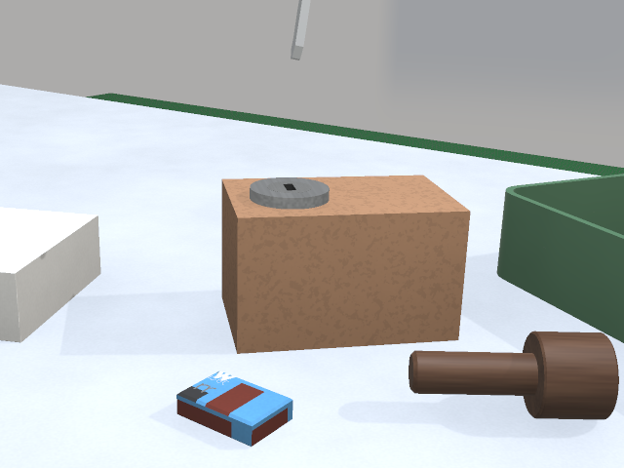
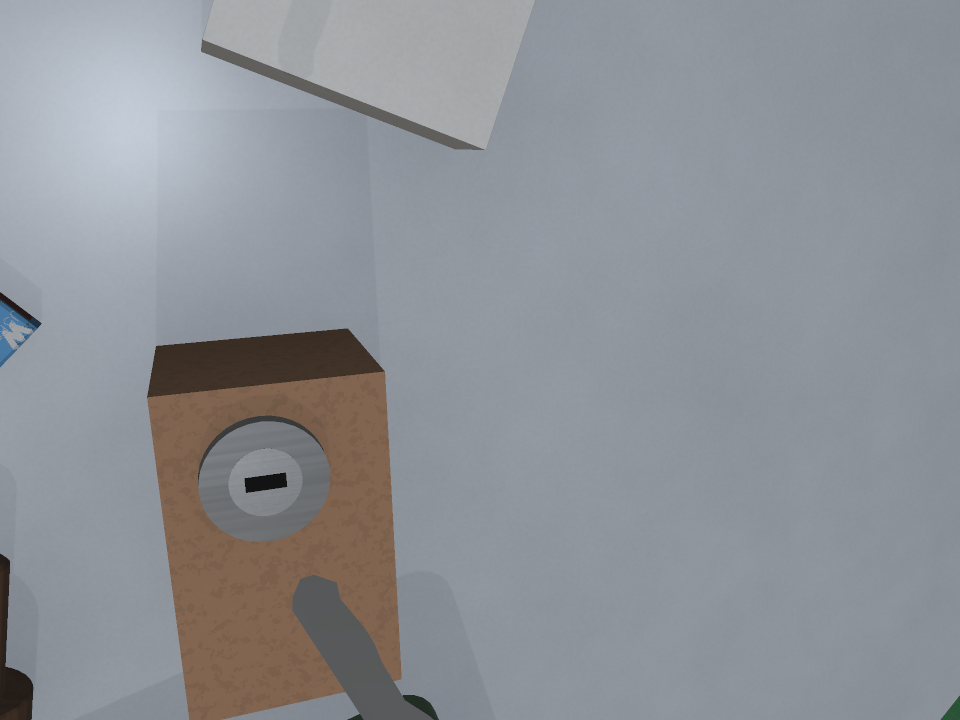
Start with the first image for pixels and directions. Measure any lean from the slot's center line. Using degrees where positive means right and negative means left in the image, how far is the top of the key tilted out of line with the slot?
7°

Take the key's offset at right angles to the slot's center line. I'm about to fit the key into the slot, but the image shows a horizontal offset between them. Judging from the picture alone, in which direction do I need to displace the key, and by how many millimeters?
Left, 0.7 mm.

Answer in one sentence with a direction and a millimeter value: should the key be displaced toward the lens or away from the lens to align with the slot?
It should be displaced 2.7 mm toward the lens.

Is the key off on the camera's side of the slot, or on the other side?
the other side

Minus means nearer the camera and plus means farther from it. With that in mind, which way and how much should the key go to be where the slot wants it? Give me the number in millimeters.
-2.7 mm

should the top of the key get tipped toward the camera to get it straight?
yes
